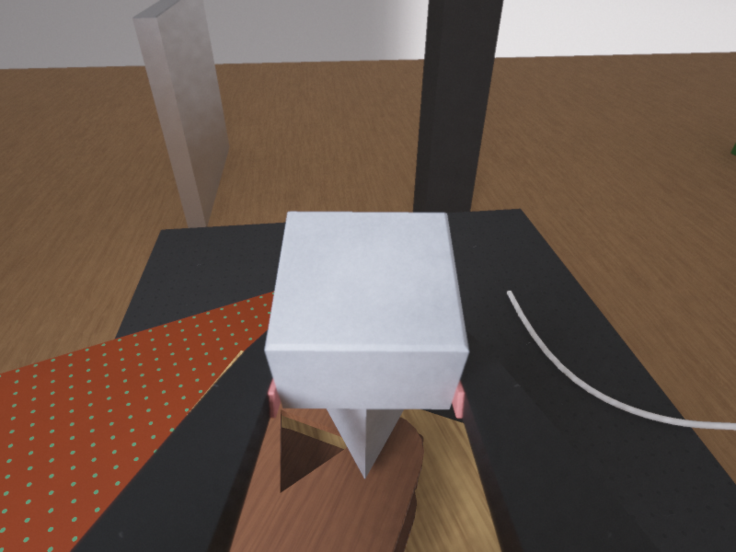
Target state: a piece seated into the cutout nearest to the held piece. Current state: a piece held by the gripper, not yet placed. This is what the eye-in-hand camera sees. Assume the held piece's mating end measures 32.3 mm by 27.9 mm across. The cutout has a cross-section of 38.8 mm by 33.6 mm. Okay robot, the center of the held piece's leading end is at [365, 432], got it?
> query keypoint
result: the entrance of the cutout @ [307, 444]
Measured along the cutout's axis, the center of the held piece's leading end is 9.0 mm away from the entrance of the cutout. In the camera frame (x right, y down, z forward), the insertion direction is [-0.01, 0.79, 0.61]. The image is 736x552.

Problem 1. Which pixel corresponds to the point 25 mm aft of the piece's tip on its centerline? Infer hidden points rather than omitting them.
[365, 405]
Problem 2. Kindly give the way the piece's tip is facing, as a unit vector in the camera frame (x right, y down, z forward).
[-0.01, 0.64, 0.77]
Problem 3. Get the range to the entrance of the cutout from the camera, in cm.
20.9 cm
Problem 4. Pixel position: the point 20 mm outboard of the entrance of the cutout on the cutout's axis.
[303, 415]
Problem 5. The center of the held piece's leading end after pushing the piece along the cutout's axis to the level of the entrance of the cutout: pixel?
[365, 444]
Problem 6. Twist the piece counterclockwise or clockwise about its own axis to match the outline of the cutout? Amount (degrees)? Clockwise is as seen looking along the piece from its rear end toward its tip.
clockwise, 22°
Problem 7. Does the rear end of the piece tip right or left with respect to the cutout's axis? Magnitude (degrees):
left, 1°
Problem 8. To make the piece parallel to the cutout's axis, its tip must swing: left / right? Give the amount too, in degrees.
left, 1°
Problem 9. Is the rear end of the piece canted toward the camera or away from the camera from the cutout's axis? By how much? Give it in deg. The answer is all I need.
toward, 12°
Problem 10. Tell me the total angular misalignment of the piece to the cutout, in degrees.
13°
